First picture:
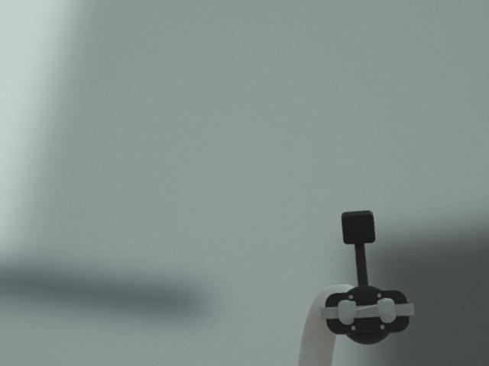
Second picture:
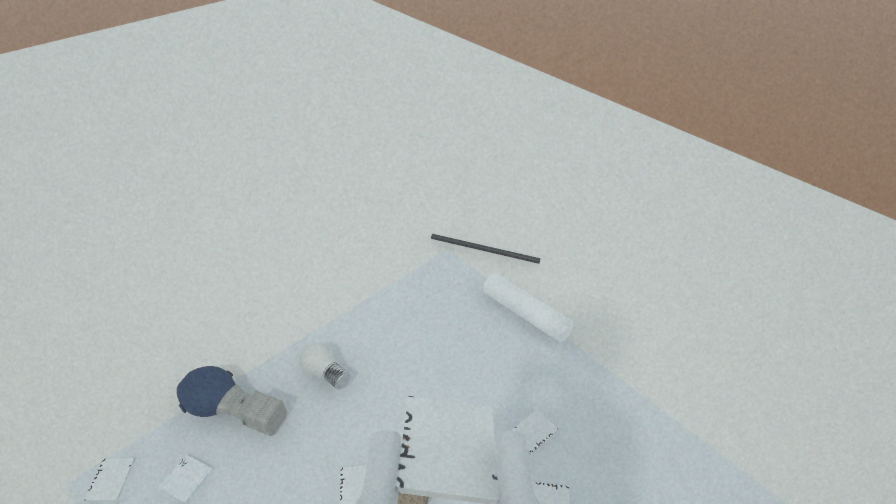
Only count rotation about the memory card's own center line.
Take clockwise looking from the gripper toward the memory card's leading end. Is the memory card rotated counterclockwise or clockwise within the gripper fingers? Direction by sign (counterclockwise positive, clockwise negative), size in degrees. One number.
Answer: -8
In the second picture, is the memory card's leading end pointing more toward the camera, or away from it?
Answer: Away
